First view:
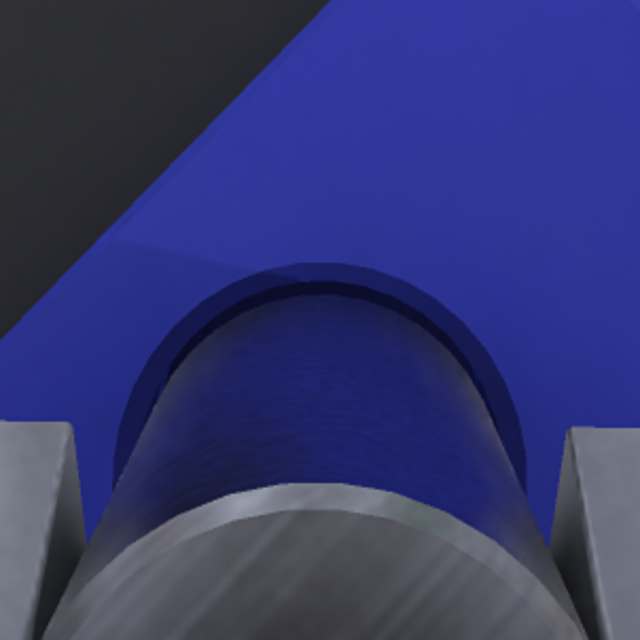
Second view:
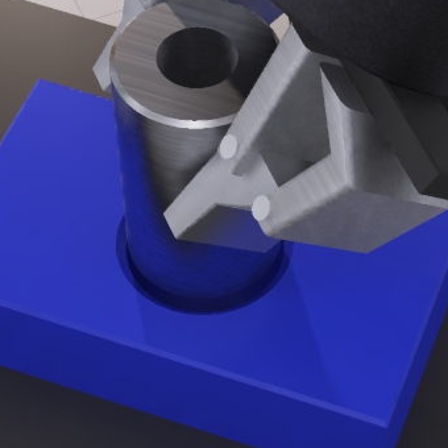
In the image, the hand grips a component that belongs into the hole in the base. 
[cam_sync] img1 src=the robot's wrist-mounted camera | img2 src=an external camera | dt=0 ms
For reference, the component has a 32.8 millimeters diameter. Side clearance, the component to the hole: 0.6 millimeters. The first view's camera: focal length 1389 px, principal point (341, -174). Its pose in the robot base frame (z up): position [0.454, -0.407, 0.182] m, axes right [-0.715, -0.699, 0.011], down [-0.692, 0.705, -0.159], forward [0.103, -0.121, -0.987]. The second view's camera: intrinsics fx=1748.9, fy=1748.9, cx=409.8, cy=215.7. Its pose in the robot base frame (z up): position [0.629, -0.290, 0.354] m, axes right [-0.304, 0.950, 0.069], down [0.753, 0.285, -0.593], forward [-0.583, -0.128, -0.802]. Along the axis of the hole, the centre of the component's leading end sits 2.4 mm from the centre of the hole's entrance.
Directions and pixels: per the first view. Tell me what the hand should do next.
It's lined up and straight, so slide it straight in.
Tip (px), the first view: (320, 484)
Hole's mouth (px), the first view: (320, 477)
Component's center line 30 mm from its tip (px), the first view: (317, 619)
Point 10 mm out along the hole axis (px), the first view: (319, 513)
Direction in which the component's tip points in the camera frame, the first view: [-0.01, 0.16, 0.99]
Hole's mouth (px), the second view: (205, 241)
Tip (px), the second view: (204, 234)
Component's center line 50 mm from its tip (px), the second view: (198, 81)
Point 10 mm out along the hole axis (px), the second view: (203, 213)
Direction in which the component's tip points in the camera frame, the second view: [-0.07, 0.59, 0.80]
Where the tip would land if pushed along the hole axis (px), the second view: (204, 241)
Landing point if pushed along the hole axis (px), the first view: (320, 476)
